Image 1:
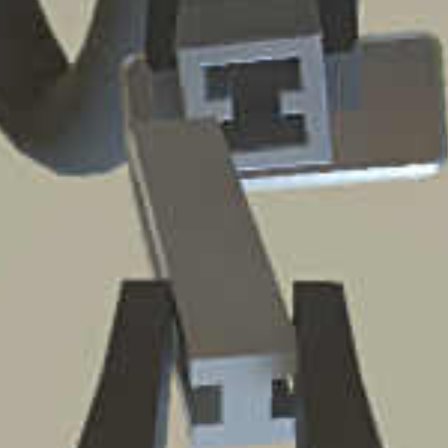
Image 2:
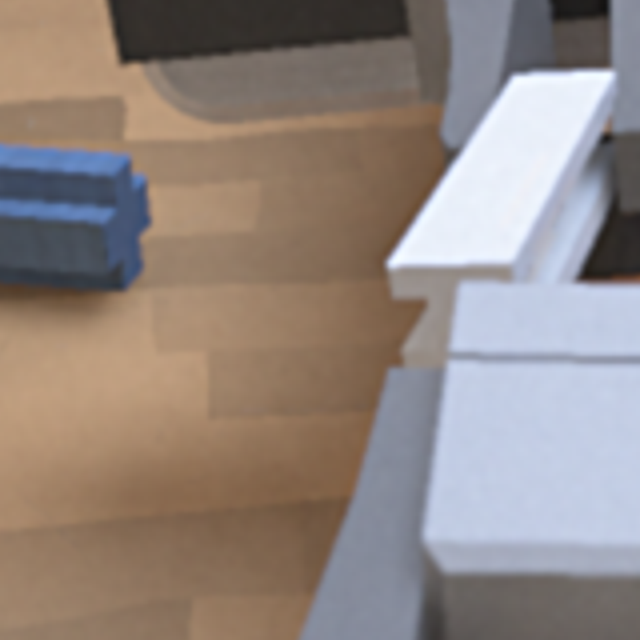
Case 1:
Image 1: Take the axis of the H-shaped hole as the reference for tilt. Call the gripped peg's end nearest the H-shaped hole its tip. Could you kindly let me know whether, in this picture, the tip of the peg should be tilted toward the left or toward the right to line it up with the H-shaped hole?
The tip should be tilted toward the right.
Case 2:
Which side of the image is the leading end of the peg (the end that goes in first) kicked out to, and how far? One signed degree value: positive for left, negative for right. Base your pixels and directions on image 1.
10°
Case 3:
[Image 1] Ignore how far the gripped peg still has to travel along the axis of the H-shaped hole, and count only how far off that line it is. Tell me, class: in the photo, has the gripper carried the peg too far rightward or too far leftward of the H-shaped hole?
It has carried it too far leftward.
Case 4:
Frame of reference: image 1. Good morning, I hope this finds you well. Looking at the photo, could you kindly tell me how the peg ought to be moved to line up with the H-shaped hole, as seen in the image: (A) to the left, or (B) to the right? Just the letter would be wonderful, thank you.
B
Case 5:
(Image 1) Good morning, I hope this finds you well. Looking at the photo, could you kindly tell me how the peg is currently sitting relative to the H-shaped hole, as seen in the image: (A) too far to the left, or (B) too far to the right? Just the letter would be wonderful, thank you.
A
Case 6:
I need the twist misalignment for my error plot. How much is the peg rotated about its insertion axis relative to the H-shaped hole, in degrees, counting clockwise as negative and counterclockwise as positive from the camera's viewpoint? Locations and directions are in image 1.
-7°
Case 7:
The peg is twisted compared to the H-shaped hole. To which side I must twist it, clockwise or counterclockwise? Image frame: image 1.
Counterclockwise
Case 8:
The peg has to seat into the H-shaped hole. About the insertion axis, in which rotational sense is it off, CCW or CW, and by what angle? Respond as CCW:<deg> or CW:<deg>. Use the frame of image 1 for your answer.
CW:7
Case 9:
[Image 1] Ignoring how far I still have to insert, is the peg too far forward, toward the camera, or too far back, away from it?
It's too far back.
